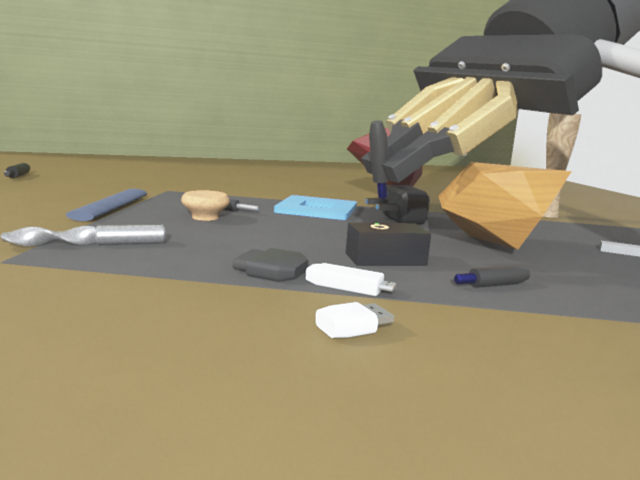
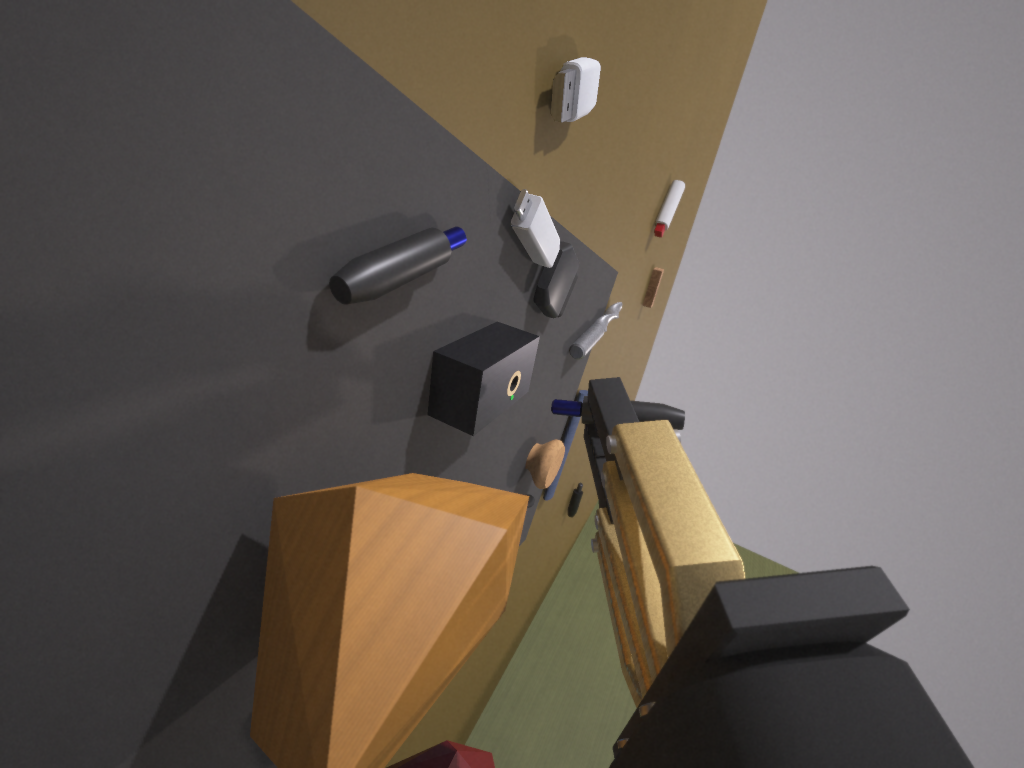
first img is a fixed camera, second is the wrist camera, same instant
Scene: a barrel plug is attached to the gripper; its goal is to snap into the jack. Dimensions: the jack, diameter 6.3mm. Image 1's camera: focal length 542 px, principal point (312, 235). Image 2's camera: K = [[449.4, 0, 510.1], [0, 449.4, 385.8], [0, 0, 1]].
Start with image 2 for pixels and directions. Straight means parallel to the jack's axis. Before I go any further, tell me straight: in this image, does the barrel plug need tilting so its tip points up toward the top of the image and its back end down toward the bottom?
Yes
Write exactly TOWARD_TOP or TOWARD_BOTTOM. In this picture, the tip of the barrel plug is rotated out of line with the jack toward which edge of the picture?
TOWARD_BOTTOM
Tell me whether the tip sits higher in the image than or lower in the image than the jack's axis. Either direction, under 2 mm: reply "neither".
lower
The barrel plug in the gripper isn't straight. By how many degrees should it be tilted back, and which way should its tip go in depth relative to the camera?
6.4°, tip away from the camera
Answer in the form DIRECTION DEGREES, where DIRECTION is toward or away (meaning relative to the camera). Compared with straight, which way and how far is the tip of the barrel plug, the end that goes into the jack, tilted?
toward 6.4
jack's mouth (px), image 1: (379, 226)
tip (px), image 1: (382, 197)
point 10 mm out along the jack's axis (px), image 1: (381, 209)
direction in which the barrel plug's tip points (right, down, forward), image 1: [0.13, 0.88, 0.45]
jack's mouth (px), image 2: (514, 383)
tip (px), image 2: (552, 406)
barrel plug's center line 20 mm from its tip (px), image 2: (609, 412)
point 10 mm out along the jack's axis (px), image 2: (538, 393)
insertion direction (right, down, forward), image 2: [-0.87, -0.35, 0.35]
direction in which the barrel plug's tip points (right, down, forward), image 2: [-0.97, -0.09, 0.24]
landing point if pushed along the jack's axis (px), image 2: (511, 390)
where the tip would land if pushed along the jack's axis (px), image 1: (380, 225)
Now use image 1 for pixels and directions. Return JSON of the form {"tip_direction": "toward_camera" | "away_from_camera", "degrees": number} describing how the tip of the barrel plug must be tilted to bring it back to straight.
{"tip_direction": "toward_camera", "degrees": 14.7}
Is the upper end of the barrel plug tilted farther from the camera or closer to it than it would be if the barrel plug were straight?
closer
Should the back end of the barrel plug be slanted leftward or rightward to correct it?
It should be slanted rightward.
